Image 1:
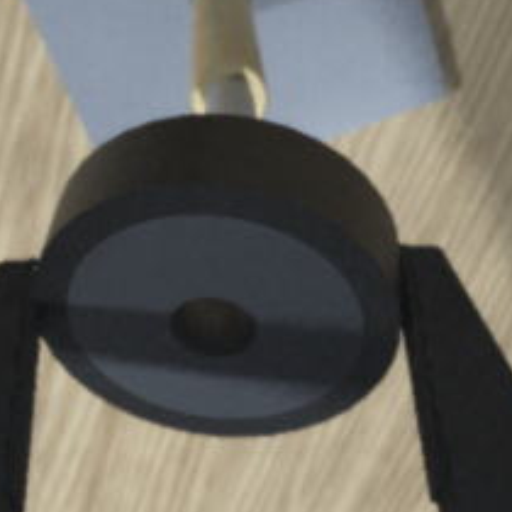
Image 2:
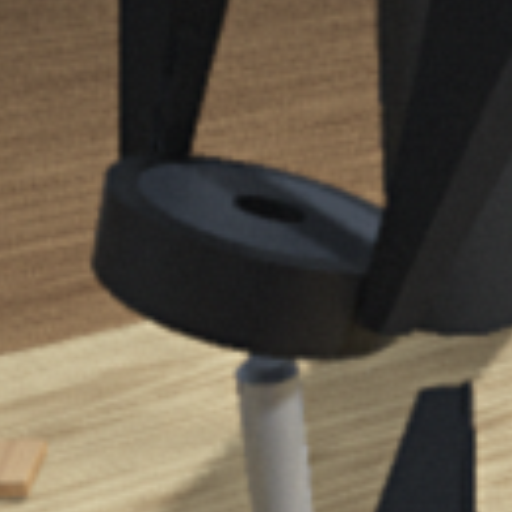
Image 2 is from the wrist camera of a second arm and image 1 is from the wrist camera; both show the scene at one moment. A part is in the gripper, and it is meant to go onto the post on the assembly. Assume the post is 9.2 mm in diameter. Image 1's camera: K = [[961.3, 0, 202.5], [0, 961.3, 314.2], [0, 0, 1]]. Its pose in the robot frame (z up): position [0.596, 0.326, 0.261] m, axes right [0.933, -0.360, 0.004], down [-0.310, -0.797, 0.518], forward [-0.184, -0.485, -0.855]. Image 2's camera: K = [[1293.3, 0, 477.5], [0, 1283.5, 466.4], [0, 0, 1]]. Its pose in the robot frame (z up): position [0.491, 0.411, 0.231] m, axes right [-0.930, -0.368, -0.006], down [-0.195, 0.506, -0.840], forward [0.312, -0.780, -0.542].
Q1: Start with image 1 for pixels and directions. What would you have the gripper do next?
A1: Tilt the part's tail end 9 deg right and 15 deg to the near side, pivoting on its leading end. Shift the part 2.1 mm right and 3.3 mm to the far side. Then guide it straight on.
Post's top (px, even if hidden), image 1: (240, 232)
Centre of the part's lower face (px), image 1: (225, 252)
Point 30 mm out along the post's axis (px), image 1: (250, 355)
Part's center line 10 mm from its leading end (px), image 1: (215, 311)
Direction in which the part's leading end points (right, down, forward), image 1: [0.12, -0.73, 0.67]
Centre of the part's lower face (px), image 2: (250, 296)
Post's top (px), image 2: (265, 359)
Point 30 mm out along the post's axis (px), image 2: (243, 158)
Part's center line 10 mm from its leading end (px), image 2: (265, 227)
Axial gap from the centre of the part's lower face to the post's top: 11.9 mm
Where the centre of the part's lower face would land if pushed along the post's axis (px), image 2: (259, 372)
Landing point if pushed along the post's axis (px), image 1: (223, 211)

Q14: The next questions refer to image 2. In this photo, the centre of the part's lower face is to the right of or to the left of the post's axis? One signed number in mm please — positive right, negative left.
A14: -1.1
